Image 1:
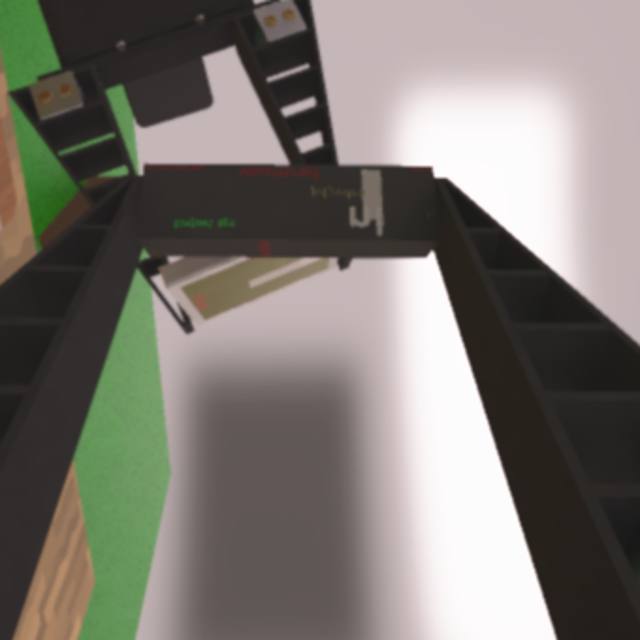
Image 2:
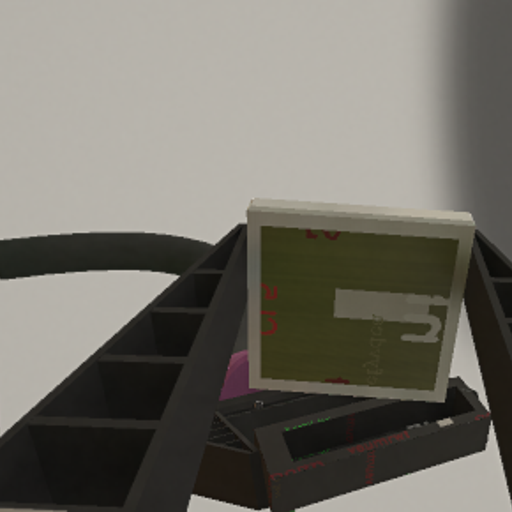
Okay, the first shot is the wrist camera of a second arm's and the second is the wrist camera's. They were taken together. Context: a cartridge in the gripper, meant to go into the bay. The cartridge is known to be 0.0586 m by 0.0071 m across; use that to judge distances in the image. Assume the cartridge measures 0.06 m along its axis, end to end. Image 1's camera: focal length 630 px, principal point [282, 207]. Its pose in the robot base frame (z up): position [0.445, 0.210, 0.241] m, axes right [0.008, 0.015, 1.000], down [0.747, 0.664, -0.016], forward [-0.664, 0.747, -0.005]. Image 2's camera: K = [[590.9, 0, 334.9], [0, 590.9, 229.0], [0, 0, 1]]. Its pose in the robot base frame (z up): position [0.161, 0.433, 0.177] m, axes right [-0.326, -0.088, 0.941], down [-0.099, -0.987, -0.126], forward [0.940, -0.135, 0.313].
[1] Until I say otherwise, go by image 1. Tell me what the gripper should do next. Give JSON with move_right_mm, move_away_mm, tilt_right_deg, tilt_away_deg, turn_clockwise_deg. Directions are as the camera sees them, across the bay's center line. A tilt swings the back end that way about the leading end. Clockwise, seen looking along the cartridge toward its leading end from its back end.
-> {"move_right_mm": 13.0, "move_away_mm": -1.2, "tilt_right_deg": -2, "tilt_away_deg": 1, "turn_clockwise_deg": -24}
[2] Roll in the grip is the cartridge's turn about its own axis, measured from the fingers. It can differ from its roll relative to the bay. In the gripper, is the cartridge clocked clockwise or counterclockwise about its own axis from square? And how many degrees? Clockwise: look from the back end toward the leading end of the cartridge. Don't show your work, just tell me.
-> 0 deg
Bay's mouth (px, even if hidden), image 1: [295, 221]
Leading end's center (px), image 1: [251, 240]
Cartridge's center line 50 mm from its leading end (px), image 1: [262, 282]
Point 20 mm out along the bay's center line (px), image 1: [294, 243]
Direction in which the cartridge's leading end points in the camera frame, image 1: [-0.04, -0.37, -0.93]
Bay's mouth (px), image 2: [381, 421]
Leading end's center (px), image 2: [346, 389]
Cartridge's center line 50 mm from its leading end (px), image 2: [358, 244]
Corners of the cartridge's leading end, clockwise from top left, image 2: [255, 377], [438, 390], [440, 402], [252, 388]
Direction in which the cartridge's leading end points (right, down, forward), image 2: [-0.05, 0.90, 0.44]
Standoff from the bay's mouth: 18 mm
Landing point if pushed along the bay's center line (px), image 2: [344, 431]
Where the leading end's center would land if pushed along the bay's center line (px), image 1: [248, 220]
